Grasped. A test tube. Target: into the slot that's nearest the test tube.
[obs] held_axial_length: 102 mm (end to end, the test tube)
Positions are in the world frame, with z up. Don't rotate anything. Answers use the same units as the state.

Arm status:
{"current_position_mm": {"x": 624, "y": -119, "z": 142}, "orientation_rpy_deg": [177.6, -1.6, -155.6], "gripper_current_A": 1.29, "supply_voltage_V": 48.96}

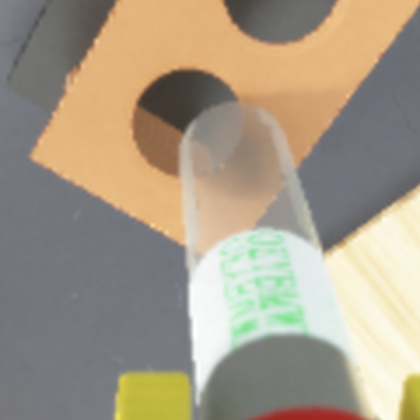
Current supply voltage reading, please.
48.96 V
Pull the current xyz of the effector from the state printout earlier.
{"x": 624, "y": -119, "z": 142}
